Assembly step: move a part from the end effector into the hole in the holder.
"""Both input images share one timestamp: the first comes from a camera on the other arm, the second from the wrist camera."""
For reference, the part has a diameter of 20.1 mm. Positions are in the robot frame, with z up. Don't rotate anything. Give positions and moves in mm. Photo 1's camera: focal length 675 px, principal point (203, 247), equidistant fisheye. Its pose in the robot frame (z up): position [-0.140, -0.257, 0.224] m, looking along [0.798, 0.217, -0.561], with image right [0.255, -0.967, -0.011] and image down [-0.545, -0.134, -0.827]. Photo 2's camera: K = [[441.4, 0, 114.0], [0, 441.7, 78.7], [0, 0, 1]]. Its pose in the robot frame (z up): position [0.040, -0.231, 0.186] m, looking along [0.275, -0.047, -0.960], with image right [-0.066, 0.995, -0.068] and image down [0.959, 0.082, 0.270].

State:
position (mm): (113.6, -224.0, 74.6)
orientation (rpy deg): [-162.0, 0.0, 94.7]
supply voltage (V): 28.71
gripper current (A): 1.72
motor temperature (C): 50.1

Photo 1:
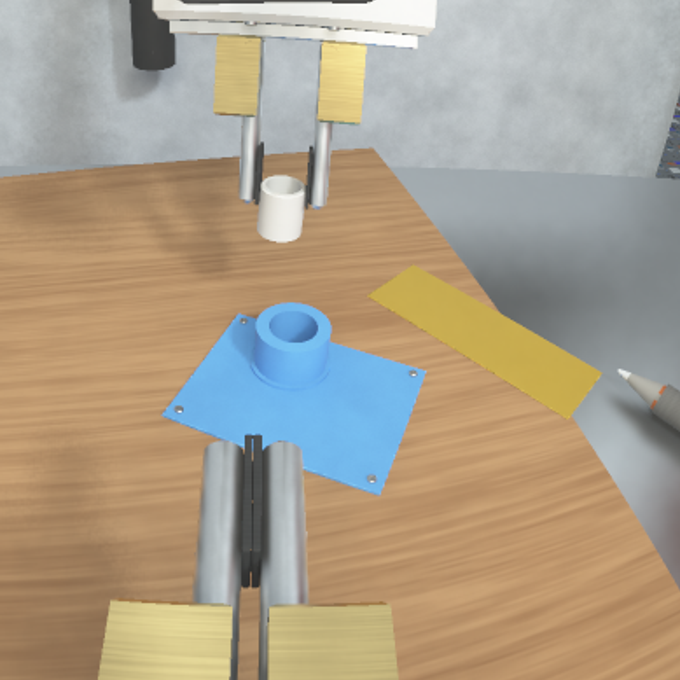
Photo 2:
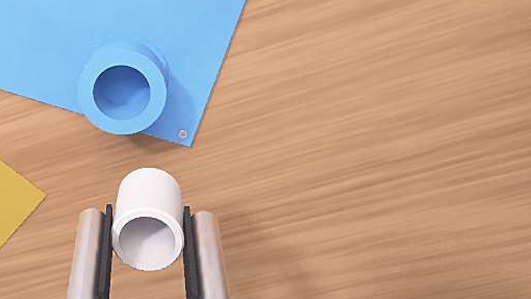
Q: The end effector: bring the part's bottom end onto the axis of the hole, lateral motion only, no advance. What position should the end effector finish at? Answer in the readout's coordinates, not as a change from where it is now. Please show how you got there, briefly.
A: Now at (113.6, -224.0, 74.6)
Move by (-21.8, -12.4, 0.0)
x: 113.6 - 21.8 = 91.8
y: -224.0 - 12.4 = -236.4
z: 74.6 + 0.0 = 74.6
So: (91.8, -236.4, 74.6)
